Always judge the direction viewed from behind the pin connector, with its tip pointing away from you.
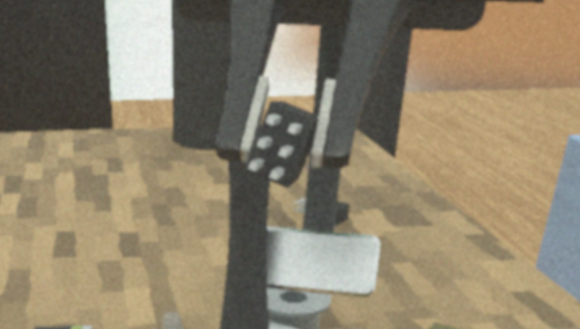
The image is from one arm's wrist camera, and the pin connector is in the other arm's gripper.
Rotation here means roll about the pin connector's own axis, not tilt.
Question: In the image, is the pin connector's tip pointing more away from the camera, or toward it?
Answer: toward
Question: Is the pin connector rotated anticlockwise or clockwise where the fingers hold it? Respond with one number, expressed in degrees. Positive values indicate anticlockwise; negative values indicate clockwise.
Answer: 18
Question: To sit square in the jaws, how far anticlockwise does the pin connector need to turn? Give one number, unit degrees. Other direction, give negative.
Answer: -18
